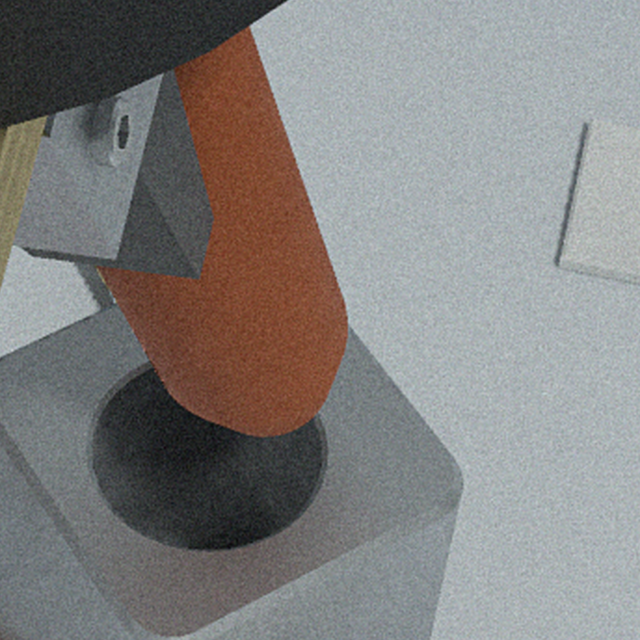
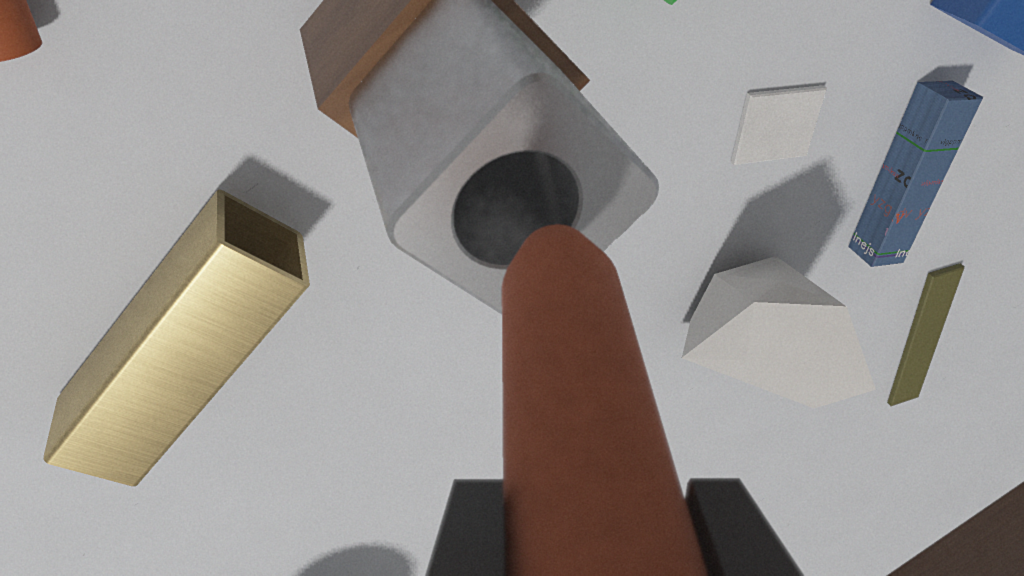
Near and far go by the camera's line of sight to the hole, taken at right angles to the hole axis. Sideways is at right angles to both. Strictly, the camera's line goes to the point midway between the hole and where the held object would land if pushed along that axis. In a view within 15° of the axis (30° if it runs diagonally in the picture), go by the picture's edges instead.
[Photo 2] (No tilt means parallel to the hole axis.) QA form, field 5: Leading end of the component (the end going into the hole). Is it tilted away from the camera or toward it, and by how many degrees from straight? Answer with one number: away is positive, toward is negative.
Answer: 15°

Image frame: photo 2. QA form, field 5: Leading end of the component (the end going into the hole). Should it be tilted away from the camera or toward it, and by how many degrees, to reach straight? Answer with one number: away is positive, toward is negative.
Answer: -15°

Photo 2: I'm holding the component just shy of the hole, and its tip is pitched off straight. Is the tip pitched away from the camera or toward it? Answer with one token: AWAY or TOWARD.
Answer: AWAY

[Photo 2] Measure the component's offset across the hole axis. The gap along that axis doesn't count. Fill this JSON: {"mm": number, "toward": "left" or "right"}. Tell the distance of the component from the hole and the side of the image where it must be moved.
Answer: {"mm": 1.7, "toward": "left"}

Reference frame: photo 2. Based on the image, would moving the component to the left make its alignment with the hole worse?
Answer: No

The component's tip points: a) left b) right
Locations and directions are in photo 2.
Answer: b

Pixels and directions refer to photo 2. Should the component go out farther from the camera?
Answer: No
